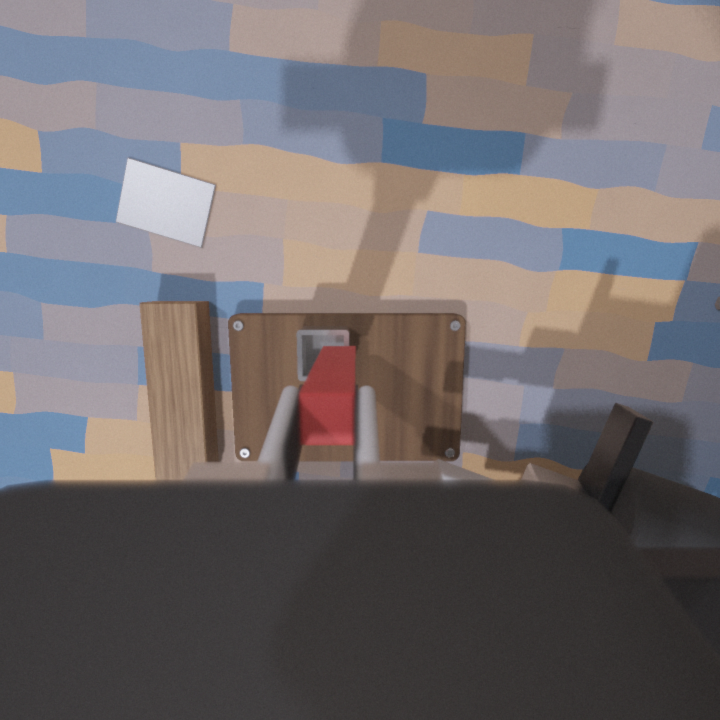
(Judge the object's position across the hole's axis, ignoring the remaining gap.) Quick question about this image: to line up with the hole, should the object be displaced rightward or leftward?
It should be displaced leftward.

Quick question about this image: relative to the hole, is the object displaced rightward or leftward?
It's displaced rightward.

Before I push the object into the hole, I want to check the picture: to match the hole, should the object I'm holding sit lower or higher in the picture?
higher

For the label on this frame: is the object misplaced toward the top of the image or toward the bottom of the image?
Bottom

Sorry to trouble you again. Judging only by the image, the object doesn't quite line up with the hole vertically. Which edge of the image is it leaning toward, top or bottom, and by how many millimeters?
Bottom, 2 mm
